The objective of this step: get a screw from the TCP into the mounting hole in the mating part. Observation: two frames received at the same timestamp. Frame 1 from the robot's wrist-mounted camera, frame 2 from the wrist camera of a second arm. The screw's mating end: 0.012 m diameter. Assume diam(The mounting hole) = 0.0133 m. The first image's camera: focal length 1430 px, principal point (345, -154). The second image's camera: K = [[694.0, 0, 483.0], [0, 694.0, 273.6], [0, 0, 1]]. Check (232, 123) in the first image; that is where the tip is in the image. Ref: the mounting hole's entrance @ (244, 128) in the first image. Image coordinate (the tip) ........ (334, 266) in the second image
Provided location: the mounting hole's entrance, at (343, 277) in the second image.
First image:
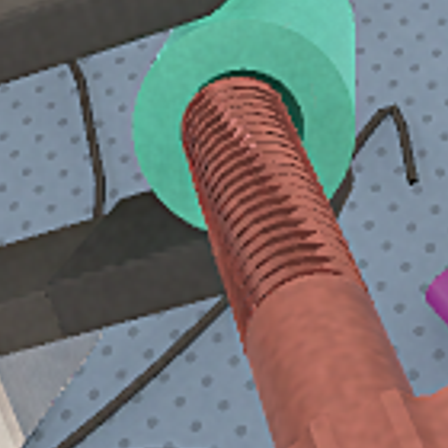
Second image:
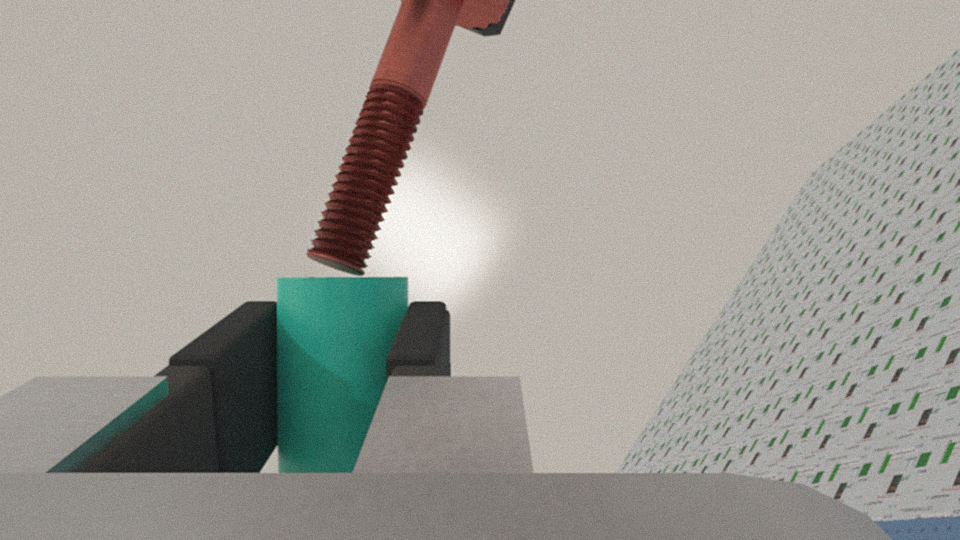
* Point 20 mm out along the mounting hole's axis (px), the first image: (228, 188)
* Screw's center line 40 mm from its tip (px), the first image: (323, 363)
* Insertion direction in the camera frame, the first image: [0.01, -0.09, 1.00]
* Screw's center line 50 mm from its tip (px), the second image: (421, 33)
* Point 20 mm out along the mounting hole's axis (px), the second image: (343, 171)
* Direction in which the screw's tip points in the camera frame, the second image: [-0.31, 0.94, -0.16]
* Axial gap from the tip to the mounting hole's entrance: 2.1 mm
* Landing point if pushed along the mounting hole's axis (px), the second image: (334, 277)
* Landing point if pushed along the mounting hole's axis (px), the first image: (234, 117)

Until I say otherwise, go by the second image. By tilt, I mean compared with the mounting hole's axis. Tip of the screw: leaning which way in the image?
Left

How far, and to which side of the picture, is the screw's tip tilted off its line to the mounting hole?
20° to the left

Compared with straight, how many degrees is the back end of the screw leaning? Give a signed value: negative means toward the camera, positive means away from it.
+6°

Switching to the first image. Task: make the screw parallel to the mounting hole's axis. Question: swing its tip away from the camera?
Yes
